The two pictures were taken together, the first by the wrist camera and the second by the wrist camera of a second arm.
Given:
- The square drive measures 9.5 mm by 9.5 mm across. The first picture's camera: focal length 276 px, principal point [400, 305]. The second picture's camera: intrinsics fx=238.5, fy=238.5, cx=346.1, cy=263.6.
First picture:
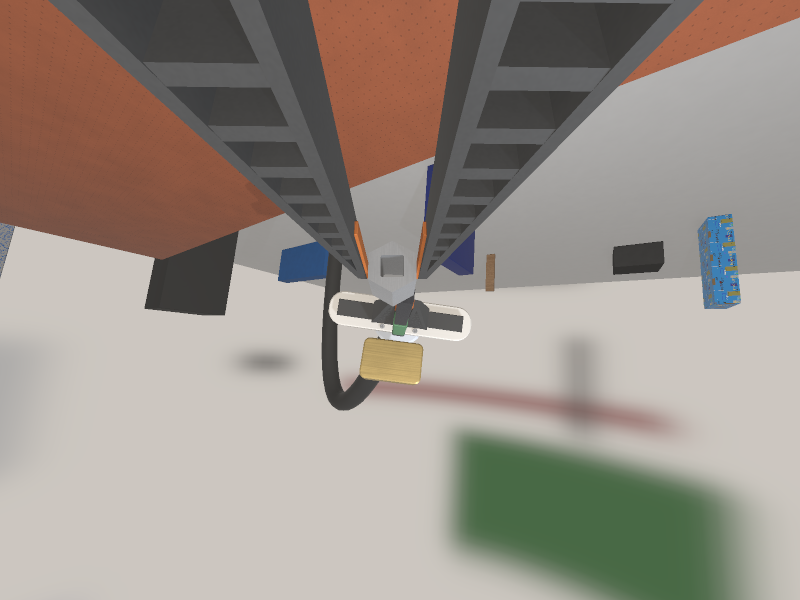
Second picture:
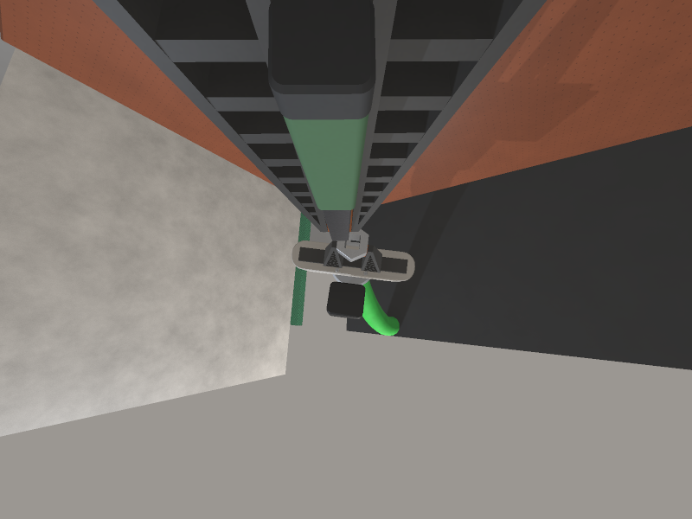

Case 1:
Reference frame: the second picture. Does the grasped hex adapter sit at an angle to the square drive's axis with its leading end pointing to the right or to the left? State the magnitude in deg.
Left, 2°
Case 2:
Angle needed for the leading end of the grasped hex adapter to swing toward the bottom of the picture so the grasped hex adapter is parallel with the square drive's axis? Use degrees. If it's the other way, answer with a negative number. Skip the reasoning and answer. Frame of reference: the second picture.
1
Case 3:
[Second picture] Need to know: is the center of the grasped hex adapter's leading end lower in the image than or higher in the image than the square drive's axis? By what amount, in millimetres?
Lower, 1.9 mm
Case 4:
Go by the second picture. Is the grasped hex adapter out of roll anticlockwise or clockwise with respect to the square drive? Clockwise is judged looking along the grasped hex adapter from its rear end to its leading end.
Anticlockwise
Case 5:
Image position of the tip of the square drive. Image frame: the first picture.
[406, 295]
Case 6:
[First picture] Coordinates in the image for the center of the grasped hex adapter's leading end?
[393, 284]
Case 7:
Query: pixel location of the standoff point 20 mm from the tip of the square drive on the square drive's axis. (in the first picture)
[408, 283]
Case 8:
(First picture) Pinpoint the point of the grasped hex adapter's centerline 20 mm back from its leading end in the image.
[392, 268]
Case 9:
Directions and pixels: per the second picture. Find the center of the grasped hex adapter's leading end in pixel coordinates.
[352, 241]
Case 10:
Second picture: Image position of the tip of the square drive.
[340, 232]
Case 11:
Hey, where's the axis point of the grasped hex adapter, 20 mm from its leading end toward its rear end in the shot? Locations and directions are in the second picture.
[352, 246]
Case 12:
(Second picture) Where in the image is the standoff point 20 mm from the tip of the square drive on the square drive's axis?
[340, 238]
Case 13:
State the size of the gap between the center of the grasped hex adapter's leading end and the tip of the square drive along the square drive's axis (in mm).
21.0 mm
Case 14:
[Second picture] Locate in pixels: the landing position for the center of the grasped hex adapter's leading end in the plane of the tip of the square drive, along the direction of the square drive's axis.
[353, 235]
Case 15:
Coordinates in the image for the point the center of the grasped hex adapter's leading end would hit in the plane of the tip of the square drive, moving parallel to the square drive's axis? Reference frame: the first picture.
[392, 296]
